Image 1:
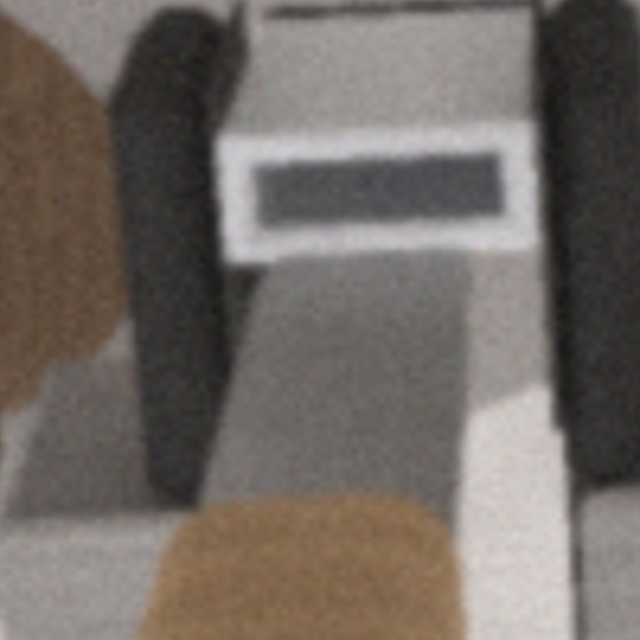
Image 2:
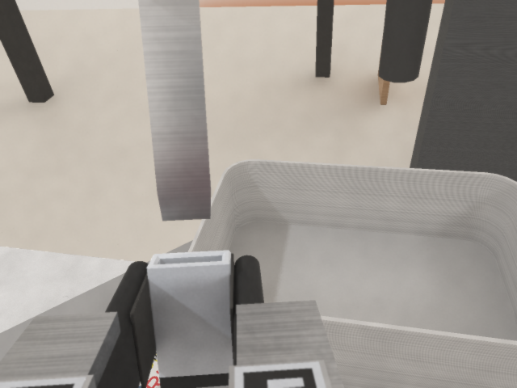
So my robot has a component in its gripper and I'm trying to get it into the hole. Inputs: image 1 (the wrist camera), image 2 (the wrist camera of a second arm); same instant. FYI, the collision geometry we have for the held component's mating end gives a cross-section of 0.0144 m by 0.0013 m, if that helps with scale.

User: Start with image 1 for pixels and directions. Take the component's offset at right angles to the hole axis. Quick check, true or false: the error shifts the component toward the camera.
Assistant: False
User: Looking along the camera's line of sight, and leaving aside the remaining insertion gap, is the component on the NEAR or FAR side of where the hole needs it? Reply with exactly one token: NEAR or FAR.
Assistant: FAR
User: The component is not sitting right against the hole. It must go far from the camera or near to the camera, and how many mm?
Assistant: Near to the camera, by 0.8 mm.
